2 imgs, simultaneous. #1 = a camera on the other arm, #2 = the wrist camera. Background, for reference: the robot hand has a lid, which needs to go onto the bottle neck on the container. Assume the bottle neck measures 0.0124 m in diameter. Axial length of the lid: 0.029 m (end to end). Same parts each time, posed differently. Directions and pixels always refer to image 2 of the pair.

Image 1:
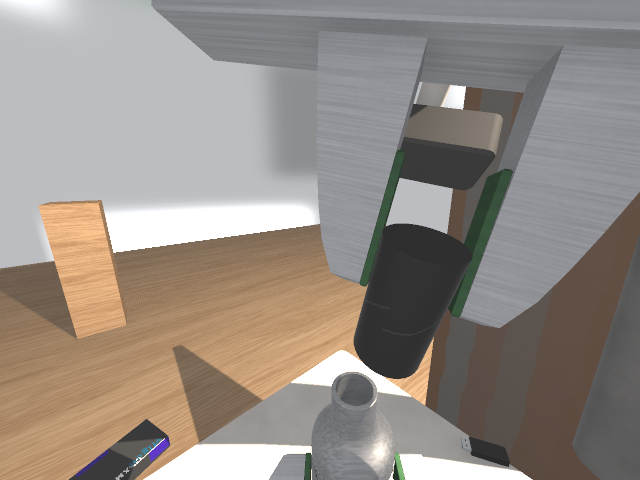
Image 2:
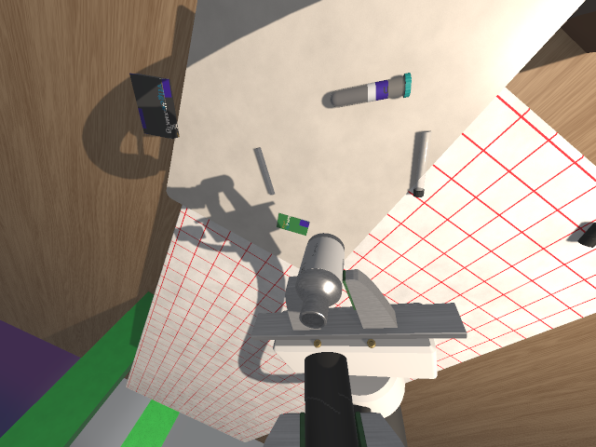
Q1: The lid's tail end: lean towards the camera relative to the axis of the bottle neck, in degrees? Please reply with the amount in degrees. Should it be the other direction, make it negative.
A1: -9

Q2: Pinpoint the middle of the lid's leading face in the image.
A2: [325, 359]

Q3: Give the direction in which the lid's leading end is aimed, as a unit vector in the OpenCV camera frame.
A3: [-0.01, -0.67, 0.74]

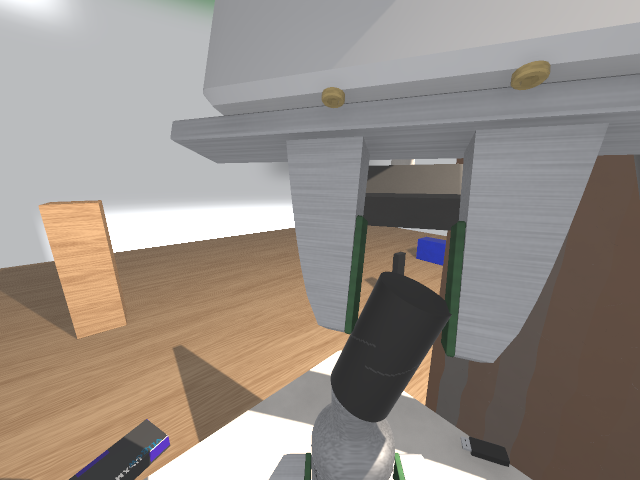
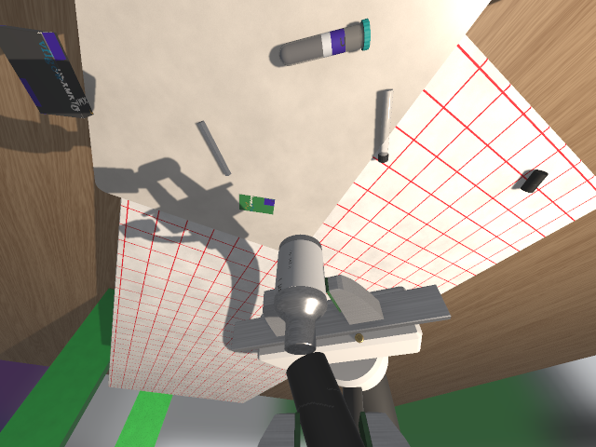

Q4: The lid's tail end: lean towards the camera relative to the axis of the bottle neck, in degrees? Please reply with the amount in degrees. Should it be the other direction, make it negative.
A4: +5

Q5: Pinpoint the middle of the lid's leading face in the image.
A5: [305, 363]

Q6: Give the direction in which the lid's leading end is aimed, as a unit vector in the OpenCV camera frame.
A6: [-0.36, -0.56, 0.75]

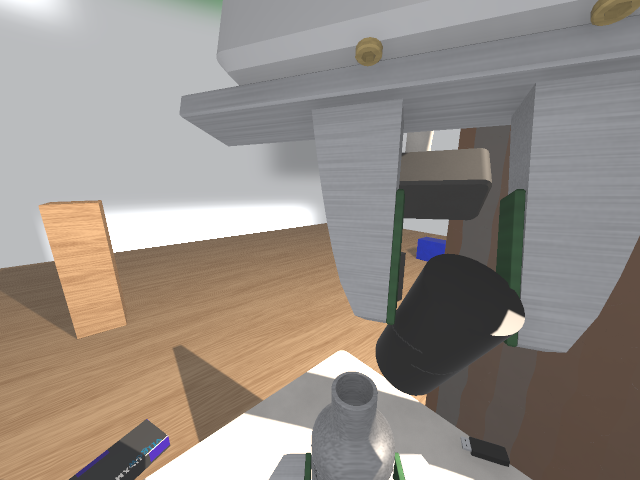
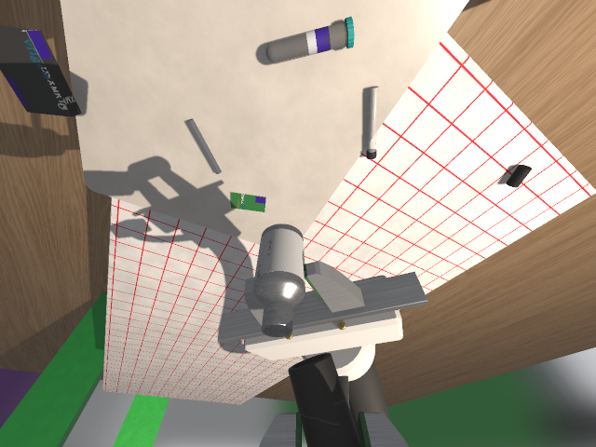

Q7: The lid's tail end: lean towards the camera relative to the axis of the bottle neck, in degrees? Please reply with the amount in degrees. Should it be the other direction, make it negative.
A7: -23

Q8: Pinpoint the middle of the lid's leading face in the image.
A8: [309, 360]

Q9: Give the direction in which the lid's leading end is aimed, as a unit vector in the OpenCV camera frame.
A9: [-0.31, -0.87, 0.39]
